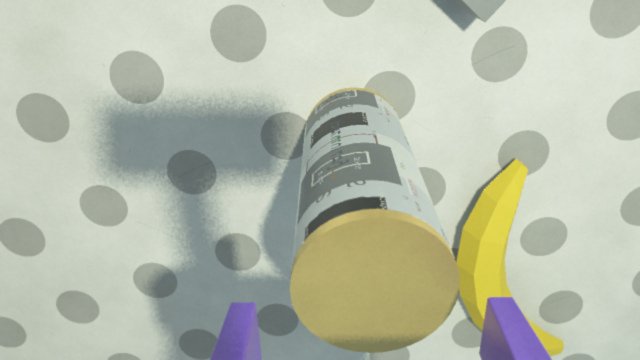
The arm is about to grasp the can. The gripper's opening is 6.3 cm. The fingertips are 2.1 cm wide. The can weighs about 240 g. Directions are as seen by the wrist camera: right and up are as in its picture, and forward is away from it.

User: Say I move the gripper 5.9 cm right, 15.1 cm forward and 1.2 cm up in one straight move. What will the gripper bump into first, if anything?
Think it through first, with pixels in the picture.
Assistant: Path of the gripper's tip: (370, 329) to (443, 231)
Height above the table: 15.1 cm to 1.1 cm
After 2.4 cm, a finger hits the can at (291, 282).
Answer: The can

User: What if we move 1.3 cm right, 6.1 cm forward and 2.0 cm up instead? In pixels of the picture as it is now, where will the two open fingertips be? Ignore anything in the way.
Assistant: (310, 236) and (465, 232)

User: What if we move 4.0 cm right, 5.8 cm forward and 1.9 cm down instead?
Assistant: (377, 335) and (537, 332)
